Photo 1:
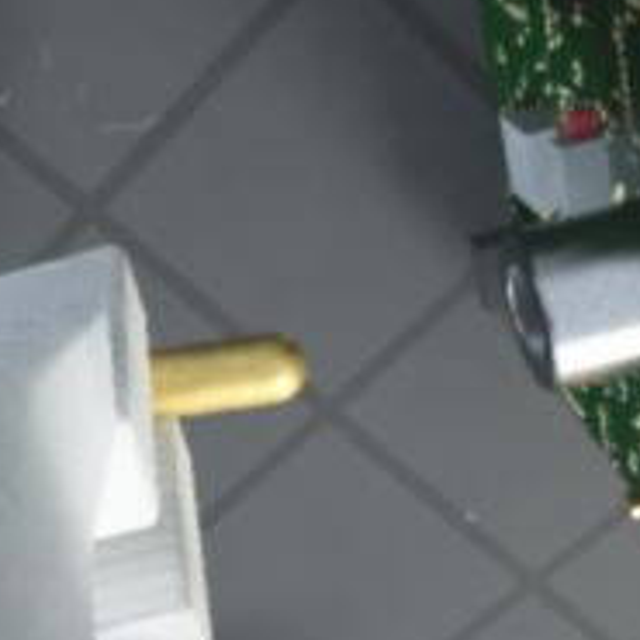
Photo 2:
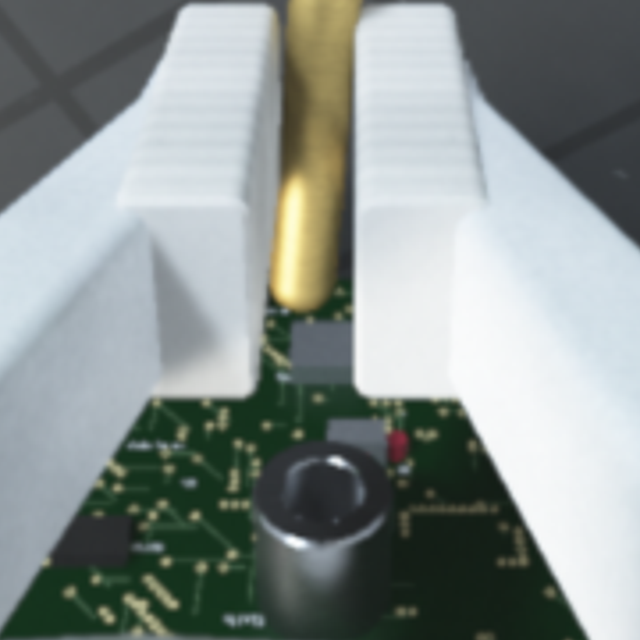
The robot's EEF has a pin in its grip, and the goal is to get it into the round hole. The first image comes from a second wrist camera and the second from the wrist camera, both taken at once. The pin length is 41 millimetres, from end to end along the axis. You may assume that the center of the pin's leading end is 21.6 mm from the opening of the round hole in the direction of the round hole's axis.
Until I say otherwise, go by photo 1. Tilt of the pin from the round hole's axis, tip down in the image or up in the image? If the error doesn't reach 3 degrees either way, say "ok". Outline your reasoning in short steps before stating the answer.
Tip at (305, 362)
10 mm back along its center line: (212, 375)
If it were straight, that would be at (214, 386)
The difference has a component of 10.4 px up in the image
At about 9.3 px/mm, that's 10.4 / 9.3 = 1.1 mm
Its tail end leans asin(1.1 / 10) = 6° that way, so its tip points down in the image
Final answer: Down
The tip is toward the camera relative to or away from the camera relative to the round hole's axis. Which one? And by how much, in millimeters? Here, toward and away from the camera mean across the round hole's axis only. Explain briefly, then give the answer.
Photo 1: tip at (305, 362), round hole at (525, 313)
Photo 2: tip at (300, 304), round hole at (322, 489)
Let g be the gap along the axis, d the offset away from photo 1's camera, and s the offset downward in photo 1
s ≈ -0.8 mm
In photo 1 it looks 22.5 mm out along the axis: 0.98 g + 0.22 d = 22.5
In photo 2 it looks 19.7 mm out along the axis: 0.7 g + 0.64 d - 0.31 s = 19.7
Solving: g = 21.4 mm, d = 7.0 mm
Final answer: Away, 7.0 mm
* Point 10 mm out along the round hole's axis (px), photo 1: (424, 339)
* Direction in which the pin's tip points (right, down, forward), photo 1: [0.98, -0.15, -0.15]
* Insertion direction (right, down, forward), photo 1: [0.96, -0.26, -0.12]
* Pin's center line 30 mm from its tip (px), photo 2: (320, 62)
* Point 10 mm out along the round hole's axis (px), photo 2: (321, 423)
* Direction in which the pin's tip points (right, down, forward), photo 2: [-0.09, 0.93, 0.35]
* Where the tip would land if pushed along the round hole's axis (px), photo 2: (303, 448)
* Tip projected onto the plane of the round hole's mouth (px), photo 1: (508, 309)
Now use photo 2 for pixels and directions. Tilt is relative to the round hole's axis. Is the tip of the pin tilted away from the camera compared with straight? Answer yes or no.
no
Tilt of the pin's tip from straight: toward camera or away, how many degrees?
Toward, 4°
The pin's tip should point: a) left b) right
b
